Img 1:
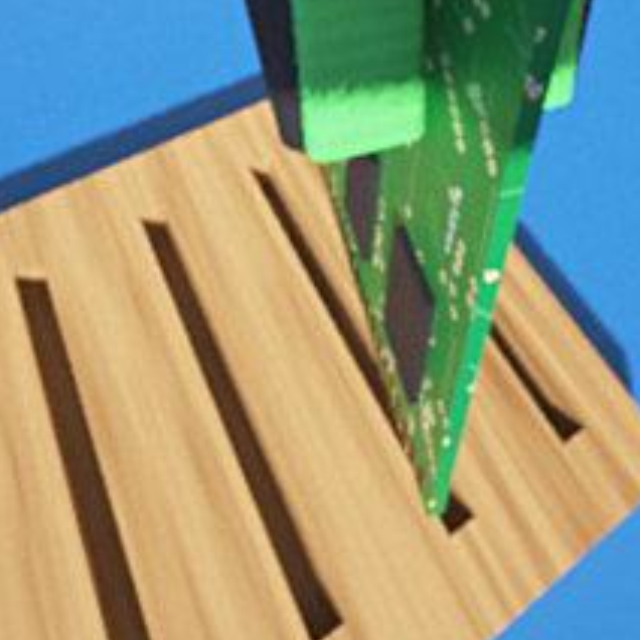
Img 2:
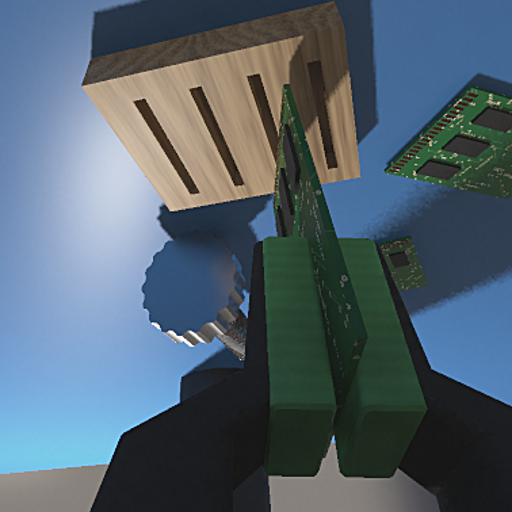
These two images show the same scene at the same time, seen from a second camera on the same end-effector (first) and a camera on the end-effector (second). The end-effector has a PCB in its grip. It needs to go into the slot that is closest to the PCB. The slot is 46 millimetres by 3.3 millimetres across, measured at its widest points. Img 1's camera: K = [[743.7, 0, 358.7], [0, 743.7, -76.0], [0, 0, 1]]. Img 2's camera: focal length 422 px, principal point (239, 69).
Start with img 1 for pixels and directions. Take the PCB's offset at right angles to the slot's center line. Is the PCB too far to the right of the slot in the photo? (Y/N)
Y
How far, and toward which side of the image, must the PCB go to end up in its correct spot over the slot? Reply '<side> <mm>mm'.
left 1.7mm
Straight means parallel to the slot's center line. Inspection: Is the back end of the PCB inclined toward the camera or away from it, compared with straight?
The back end is inclined 9° away from the camera.
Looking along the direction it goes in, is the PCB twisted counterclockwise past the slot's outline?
No.
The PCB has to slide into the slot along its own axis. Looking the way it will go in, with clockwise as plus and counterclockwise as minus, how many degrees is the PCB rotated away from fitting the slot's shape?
+16°
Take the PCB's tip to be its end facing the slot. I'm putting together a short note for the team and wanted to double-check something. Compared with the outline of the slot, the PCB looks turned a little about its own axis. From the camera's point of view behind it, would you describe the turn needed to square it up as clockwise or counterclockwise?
Counterclockwise
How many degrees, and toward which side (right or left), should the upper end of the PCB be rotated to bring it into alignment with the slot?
2° to the right
